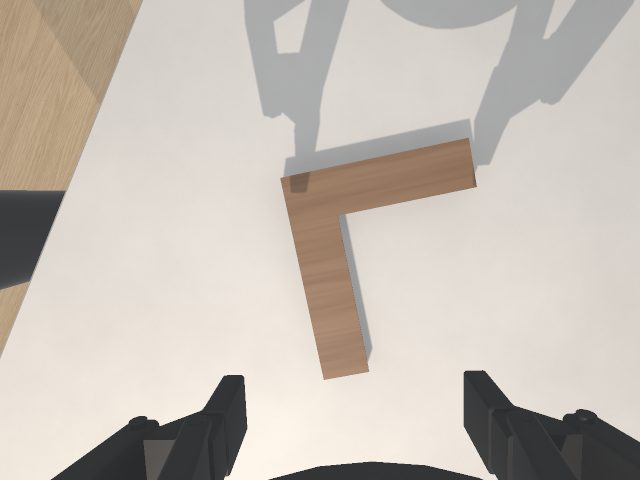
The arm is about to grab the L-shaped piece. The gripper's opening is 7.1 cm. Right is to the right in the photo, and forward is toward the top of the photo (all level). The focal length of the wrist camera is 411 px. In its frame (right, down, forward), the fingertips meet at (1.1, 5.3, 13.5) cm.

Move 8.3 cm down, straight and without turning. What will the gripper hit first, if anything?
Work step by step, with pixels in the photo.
Path of the gripper's tip: (353, 400) to (347, 321)
Height above the table: 10.0 cm to 1.7 cm
Nothing is in the way.
Answer: Nothing

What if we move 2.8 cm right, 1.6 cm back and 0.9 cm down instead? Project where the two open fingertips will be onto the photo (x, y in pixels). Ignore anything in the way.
(330, 433) and (535, 431)

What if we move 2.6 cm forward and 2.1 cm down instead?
(256, 308) and (448, 303)

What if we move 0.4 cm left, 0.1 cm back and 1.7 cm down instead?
(244, 383) and (437, 379)

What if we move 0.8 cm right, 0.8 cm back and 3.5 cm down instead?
(284, 376) and (456, 373)
